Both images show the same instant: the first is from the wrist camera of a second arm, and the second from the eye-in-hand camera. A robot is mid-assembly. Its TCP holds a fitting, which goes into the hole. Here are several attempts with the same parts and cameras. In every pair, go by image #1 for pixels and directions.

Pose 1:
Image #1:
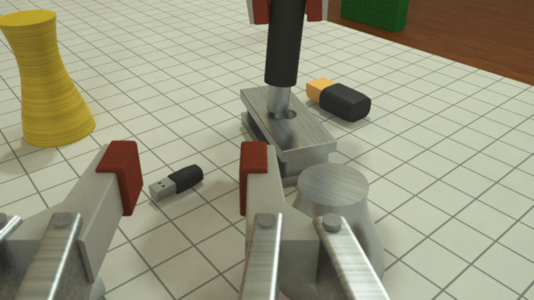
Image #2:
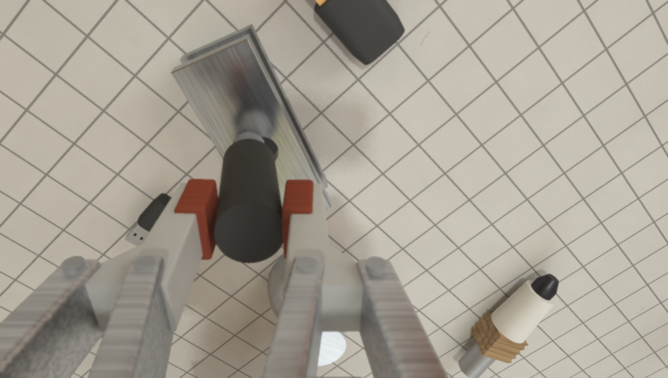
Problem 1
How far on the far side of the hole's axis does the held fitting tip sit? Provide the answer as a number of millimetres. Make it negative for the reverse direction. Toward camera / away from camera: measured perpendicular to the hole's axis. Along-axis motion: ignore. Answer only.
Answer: 3.1
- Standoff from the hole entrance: 1.4 mm

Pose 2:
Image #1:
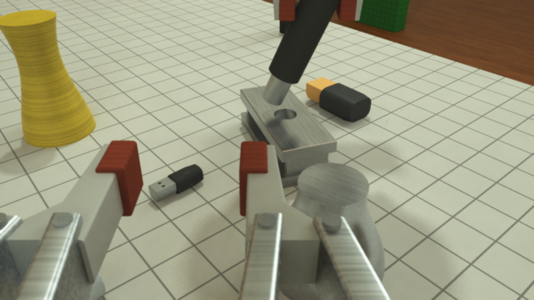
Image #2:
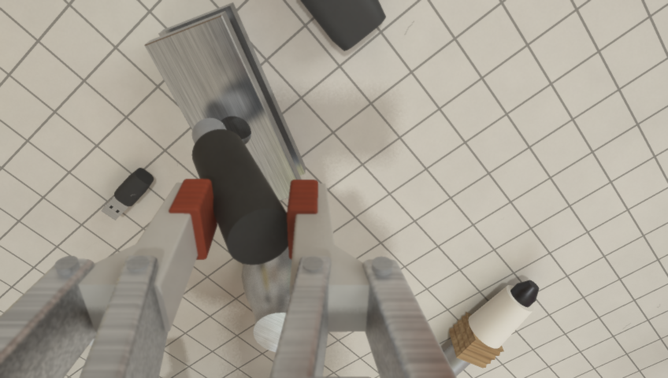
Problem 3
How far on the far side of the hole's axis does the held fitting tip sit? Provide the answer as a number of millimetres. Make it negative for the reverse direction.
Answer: 3.2
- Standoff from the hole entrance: 8.2 mm

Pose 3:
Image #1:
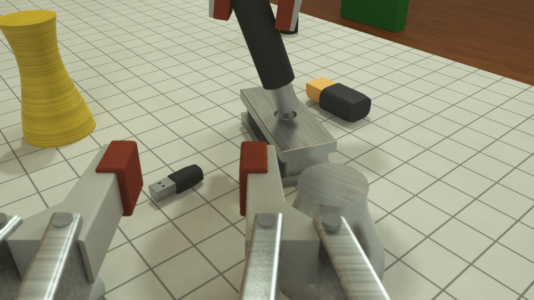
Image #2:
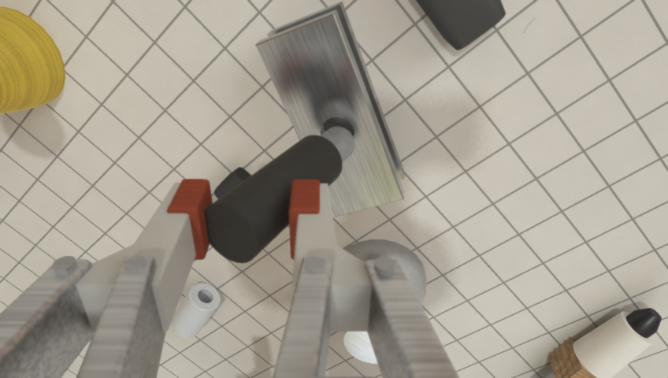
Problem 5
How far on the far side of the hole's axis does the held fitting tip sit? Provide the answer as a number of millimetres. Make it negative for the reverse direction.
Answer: -1.2
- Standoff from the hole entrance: 4.9 mm
